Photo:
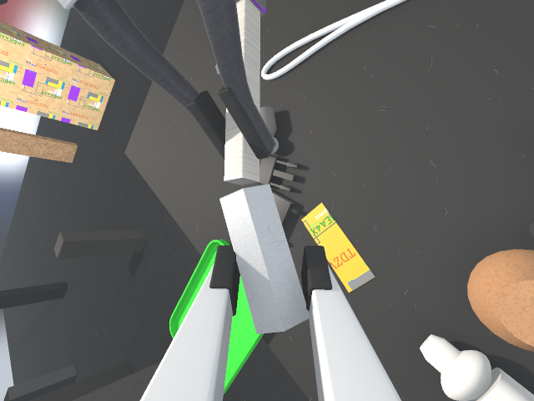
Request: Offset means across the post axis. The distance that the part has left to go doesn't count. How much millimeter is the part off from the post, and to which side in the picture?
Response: 2 mm to the right
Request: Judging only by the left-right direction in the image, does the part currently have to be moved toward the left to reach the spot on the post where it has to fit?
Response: Yes
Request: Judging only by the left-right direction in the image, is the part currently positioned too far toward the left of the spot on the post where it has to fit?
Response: No
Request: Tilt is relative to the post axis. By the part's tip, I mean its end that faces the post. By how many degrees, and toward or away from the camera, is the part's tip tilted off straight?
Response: 2 degrees, away from the camera.
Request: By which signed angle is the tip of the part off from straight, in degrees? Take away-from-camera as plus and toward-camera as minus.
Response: +2°
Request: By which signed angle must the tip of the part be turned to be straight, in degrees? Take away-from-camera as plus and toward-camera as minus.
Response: -2°
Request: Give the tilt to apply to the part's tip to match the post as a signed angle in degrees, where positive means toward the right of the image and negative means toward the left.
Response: +17°
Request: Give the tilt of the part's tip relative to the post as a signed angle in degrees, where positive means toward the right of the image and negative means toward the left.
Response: -17°
